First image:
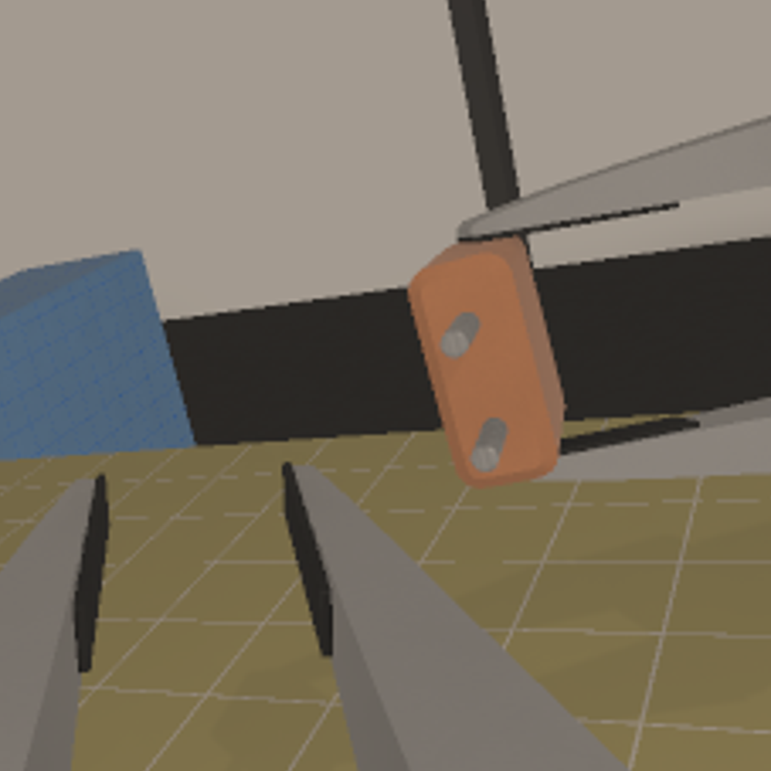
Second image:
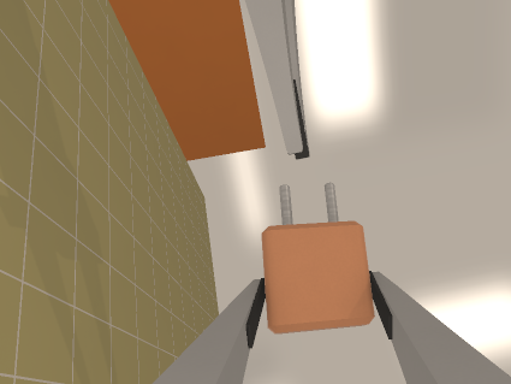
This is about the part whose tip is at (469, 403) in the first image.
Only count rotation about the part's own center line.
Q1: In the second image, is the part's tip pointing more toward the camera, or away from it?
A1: Away
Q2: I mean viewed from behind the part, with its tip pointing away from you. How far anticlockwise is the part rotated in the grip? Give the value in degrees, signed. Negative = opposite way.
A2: -7.1
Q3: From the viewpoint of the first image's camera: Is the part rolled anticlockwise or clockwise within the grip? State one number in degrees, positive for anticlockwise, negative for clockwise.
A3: +7.1
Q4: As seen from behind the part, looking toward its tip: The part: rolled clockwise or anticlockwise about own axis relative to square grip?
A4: Clockwise
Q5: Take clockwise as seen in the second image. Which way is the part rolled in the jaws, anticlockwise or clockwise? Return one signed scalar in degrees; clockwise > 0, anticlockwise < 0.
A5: +7.1
